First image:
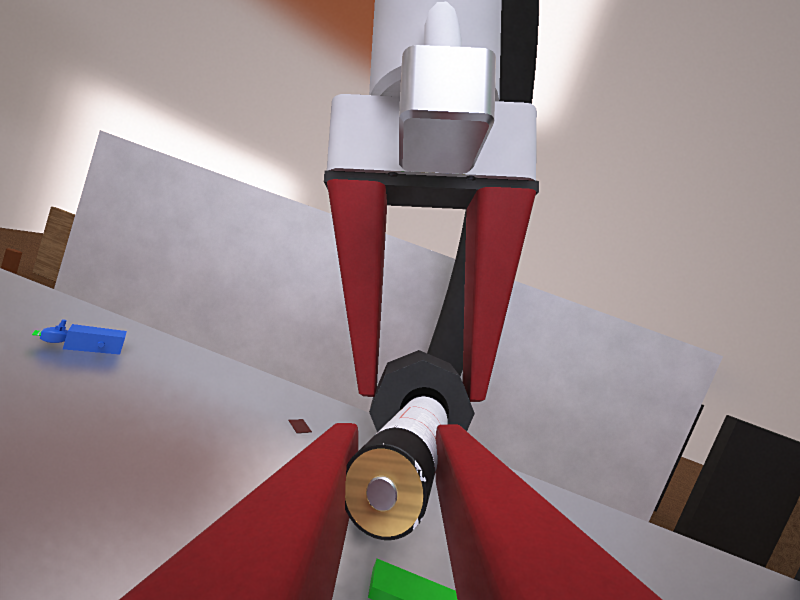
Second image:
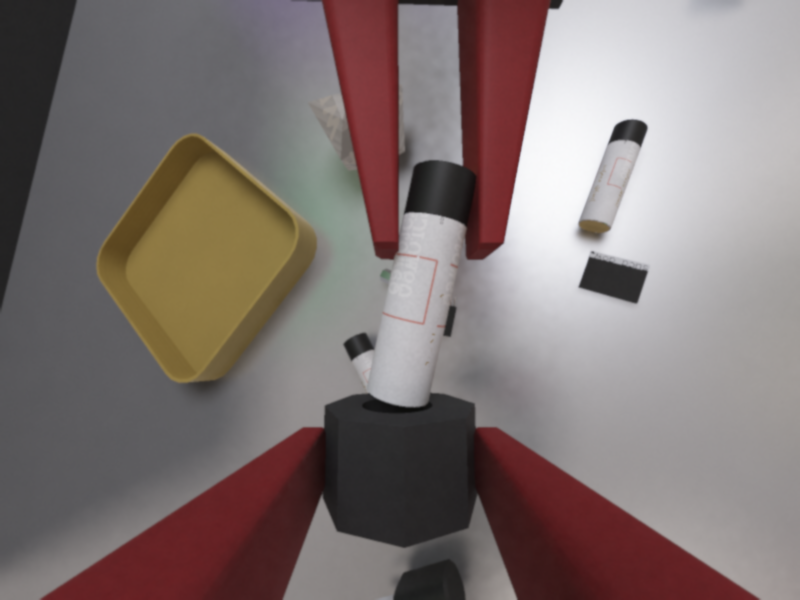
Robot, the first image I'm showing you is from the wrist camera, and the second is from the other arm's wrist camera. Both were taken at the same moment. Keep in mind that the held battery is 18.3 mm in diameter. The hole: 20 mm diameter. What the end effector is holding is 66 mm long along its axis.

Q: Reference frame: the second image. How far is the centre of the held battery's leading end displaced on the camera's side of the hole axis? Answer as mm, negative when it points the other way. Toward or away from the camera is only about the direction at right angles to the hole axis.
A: -2.6
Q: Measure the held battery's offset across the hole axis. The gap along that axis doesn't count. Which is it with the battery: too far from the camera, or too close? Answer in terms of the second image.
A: Too far from the camera, 2.6 mm.
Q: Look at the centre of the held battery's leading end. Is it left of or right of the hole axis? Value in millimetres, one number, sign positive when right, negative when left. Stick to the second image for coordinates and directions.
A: 0.0
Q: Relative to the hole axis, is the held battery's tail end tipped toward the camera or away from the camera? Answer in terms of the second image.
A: toward
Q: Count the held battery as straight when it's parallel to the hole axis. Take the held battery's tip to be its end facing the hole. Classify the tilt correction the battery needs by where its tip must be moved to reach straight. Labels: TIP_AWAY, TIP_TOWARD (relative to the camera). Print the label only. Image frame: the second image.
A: TIP_TOWARD
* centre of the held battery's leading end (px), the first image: (424, 420)
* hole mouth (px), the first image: (424, 411)
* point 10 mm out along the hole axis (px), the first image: (426, 421)
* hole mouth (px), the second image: (397, 404)
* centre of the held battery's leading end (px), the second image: (397, 394)
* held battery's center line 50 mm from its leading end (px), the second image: (433, 225)
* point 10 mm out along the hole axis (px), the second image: (397, 368)
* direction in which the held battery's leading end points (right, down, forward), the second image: [-0.21, 0.98, 0.04]
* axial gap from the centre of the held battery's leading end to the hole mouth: 2.2 mm
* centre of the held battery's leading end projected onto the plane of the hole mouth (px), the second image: (397, 402)
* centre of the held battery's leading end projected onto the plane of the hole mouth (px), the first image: (423, 418)
